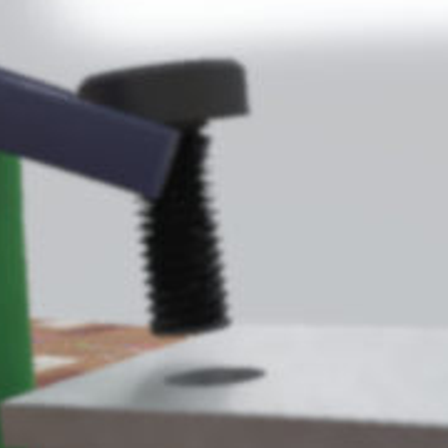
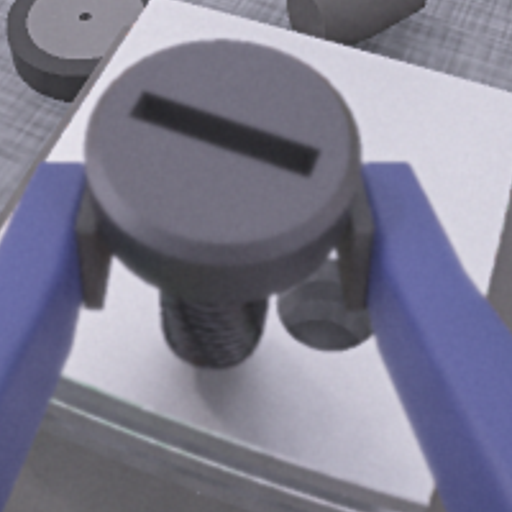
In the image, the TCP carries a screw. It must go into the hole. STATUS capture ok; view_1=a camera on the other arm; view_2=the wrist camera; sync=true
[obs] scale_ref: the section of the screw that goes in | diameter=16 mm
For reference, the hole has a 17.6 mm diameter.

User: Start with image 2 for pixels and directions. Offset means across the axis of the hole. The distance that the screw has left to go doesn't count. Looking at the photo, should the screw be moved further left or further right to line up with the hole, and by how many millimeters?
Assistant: Further right, 17.9 mm
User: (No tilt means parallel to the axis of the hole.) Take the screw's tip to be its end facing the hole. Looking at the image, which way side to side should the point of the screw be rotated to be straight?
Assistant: Right
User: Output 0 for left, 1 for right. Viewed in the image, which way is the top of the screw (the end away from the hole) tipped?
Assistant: 1
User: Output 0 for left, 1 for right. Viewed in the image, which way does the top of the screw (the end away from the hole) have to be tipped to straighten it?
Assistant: 0
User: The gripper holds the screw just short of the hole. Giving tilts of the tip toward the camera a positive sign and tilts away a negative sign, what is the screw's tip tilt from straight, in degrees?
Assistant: -2°
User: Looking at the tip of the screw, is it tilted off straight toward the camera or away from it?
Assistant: Away
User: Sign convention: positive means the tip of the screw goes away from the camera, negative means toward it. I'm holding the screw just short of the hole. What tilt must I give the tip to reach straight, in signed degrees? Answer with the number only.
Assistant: -2
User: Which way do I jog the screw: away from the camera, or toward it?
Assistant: away
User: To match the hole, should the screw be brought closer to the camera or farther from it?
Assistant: Farther
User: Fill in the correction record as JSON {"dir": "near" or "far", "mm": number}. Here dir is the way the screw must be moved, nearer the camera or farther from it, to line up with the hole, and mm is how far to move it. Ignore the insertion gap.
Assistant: {"dir": "far", "mm": 8.8}
